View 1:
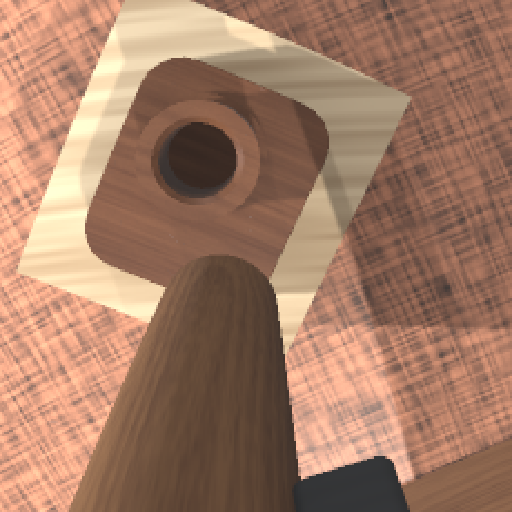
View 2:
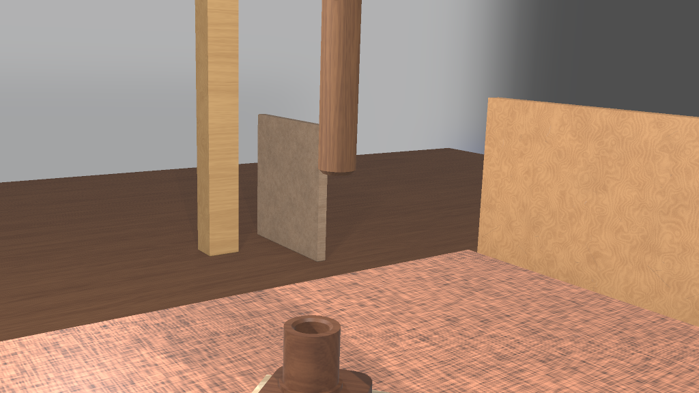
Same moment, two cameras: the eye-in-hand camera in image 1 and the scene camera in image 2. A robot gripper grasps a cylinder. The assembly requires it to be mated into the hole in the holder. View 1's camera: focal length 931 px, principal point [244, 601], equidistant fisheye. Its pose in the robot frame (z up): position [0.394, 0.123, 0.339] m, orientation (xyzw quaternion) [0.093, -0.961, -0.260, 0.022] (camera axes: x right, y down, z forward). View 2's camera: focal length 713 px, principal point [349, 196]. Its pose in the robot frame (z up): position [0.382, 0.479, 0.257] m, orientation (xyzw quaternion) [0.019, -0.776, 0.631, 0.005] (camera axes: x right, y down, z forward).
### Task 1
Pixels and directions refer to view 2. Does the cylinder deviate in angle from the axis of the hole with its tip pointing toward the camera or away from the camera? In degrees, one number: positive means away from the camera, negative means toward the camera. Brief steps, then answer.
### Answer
If it were straight, the cylinder would be seen about 80° from end-on
It's seen about 80° from end-on
Its tail end leans 80 - 80 = 0°
=> 0
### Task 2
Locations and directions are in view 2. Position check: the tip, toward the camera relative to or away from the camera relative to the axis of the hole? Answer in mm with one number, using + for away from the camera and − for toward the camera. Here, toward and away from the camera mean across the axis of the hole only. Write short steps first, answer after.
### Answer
Tip at [336, 173], hole at [312, 325]
Gap along the axis ≈ 82.3 mm
Pushed straight in, it lands at [332, 339]
Its miss has a component of 13.3 px toward the camera
Scale that way ≈ 0.79 px/mm
Offset = 13.3 / 0.79 = 16.8 mm
=> -16.8
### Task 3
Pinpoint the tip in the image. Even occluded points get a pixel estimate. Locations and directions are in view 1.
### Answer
[219, 309]
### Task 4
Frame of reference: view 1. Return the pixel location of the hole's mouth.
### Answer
[197, 160]
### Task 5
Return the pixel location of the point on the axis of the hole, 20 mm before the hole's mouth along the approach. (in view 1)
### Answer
[192, 166]
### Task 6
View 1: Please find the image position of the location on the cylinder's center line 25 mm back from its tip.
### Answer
[213, 350]
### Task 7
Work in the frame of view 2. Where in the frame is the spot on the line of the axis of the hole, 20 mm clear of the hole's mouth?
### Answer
[313, 288]
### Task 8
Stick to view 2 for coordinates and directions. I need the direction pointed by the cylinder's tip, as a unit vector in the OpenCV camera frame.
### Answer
[-0.03, 0.98, 0.20]
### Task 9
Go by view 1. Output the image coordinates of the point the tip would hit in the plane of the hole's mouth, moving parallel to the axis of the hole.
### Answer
[230, 235]
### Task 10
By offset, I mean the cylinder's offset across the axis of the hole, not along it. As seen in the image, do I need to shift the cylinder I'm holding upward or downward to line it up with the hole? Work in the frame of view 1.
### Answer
upward
